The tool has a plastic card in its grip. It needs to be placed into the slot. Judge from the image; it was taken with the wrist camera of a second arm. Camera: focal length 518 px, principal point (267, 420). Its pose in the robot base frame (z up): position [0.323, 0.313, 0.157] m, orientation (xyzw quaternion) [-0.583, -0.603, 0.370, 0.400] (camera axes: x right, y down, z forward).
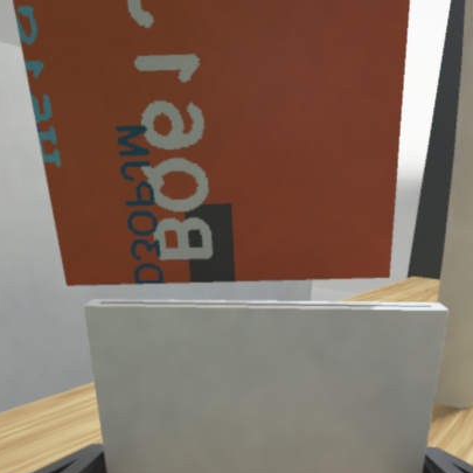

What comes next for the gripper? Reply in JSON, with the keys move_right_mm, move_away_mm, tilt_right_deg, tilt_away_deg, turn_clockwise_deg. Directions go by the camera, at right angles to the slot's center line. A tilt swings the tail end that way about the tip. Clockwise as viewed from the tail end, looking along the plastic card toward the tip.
{"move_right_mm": 6.4, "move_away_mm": -3.4, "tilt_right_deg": 2, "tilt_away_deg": 0, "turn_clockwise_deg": 0}
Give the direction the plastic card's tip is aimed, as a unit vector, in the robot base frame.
[-0.02, 0.08, -1.00]
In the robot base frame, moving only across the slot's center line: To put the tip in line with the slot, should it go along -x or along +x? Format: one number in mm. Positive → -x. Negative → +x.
-3
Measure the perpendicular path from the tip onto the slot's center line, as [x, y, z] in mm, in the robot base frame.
[3.2, 6.5, 0.2]
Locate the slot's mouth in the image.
(266, 304)
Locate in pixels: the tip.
(227, 281)
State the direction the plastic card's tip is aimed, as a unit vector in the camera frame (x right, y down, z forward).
[0.02, 0.90, 0.43]
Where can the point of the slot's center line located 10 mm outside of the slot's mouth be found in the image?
(267, 240)
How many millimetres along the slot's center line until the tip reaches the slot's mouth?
3 mm
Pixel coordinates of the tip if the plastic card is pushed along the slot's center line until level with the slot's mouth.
(228, 299)
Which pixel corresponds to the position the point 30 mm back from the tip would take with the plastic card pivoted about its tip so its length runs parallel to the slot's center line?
(223, 68)
